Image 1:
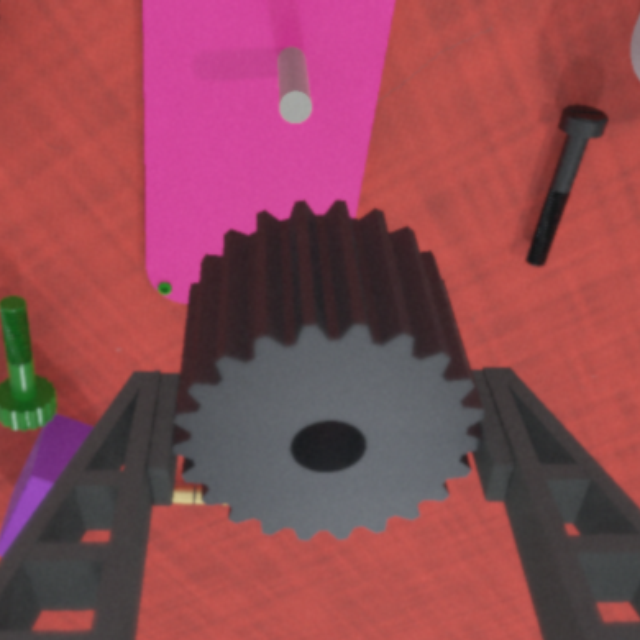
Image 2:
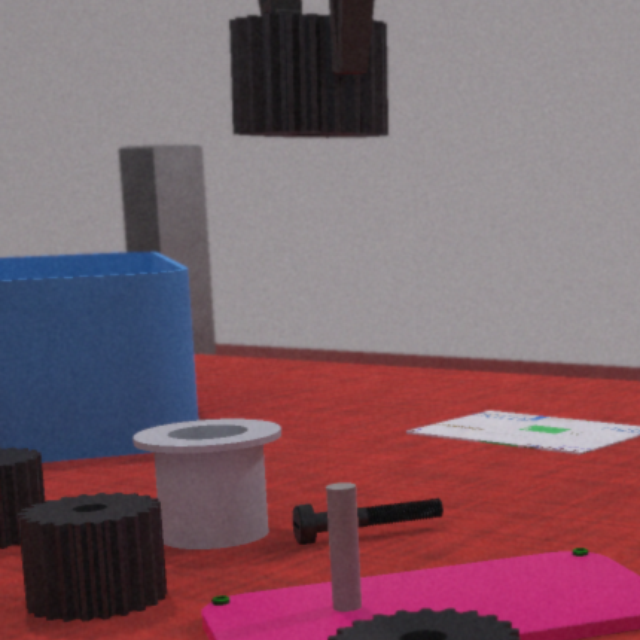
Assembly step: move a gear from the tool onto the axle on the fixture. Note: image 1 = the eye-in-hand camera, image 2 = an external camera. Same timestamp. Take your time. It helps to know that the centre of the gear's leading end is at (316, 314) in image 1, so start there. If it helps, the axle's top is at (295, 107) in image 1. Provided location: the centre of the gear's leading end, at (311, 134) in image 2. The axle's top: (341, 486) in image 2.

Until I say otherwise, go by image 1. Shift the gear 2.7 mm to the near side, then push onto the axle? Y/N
No. That move goes the wrong way. Shift the gear 2.7 mm to the far side. Then guide it straight on.
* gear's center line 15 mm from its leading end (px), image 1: (323, 392)
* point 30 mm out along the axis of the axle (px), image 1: (301, 169)
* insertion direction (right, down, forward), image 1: [-0.02, -0.66, 0.75]
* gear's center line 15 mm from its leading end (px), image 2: (309, 64)
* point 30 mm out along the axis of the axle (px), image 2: (334, 357)
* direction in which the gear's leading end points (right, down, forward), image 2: [0.00, 0.99, 0.16]
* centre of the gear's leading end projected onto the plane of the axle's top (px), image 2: (329, 487)
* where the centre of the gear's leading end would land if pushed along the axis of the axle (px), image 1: (296, 94)
